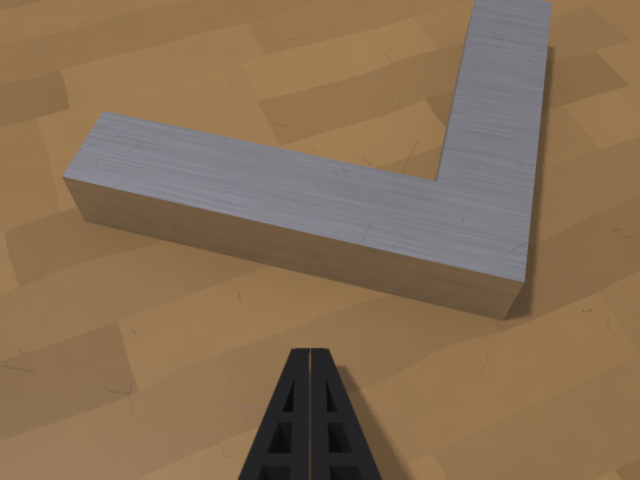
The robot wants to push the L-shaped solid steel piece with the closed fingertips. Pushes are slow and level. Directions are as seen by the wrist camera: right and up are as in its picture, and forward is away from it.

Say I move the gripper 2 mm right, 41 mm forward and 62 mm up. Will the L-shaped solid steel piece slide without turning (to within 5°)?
No

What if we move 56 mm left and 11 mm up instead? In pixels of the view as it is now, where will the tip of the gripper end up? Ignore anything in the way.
(67, 309)

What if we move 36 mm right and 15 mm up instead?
(464, 292)

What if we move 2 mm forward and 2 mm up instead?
(310, 349)
